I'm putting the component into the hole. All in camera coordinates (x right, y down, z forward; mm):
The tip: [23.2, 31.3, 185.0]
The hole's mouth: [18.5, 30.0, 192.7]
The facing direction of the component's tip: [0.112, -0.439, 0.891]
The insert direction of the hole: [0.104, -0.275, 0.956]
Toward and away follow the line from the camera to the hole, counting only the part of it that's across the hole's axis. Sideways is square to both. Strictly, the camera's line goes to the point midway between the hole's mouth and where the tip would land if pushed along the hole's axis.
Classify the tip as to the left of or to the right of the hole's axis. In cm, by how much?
0.55 cm right
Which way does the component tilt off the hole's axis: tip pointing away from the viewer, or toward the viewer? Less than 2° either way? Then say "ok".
Toward
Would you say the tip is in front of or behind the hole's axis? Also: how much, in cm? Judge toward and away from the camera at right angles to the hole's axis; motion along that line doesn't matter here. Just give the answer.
0.07 cm in front
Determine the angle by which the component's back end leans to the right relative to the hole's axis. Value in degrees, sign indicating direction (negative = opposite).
-1
